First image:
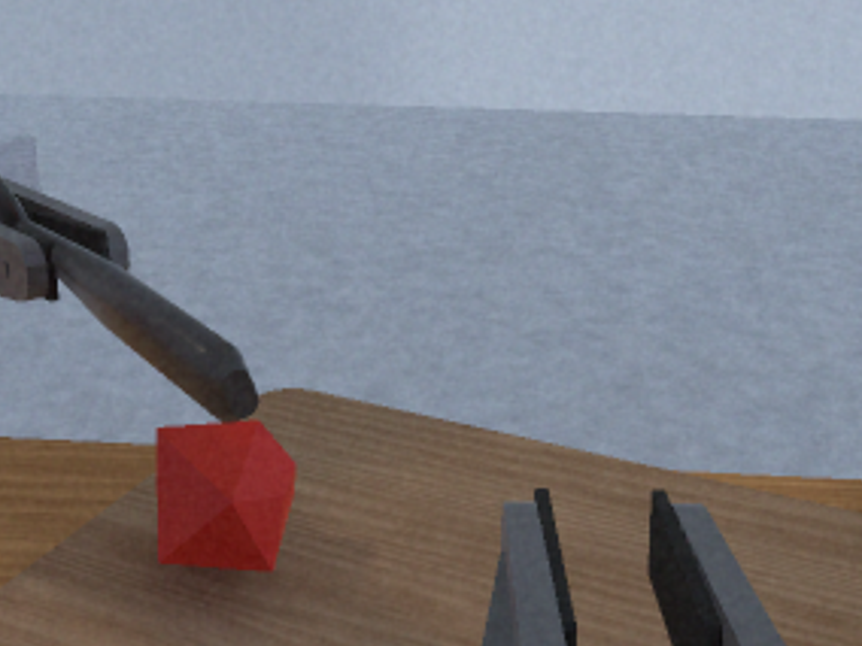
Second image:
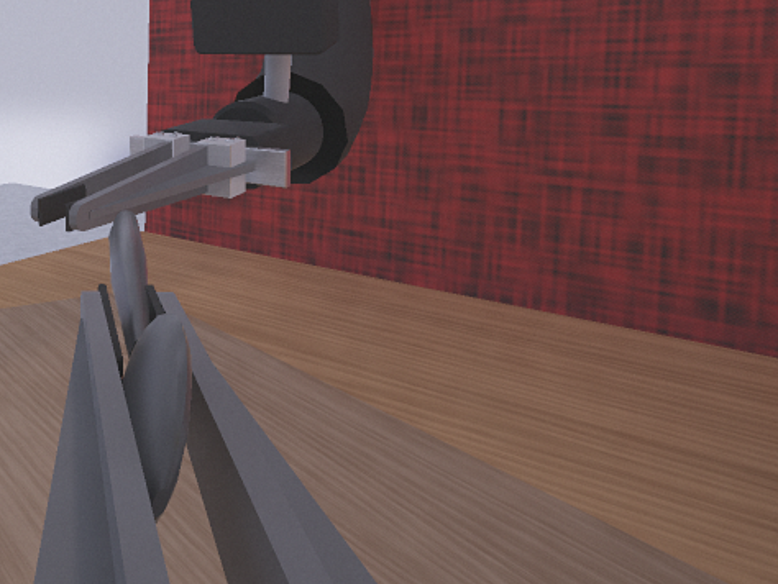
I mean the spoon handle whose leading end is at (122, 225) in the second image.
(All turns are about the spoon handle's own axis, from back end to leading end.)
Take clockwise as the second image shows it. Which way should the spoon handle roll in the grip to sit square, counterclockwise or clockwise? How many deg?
counterclockwise, 20.2°
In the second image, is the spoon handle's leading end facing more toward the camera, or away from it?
away
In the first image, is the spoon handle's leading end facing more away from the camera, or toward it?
toward
